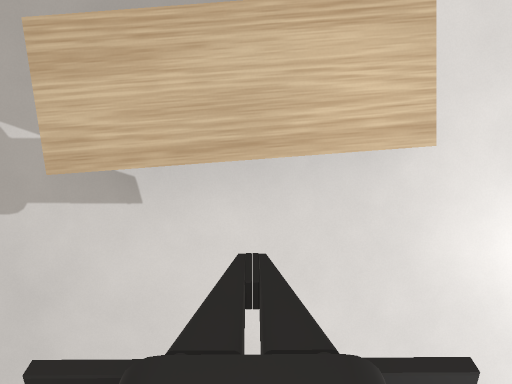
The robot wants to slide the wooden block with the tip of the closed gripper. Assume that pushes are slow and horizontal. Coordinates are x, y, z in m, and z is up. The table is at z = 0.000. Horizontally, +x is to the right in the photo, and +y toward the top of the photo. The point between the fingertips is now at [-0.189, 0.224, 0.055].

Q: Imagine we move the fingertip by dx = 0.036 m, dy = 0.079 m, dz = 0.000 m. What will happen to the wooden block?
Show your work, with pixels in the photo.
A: The push goes from [252, 265] to [350, 55].
In the photo, it goes mostly up.
The center of mass is at [238, 89]. Projected to the push's height, it's at [236, 85].
The push's line passes right of the center of mass.
Pushing up, right of the center of mass, turns it counterclockwise.
Answer: It slides, and turns counterclockwise by about 30° (seen from above).
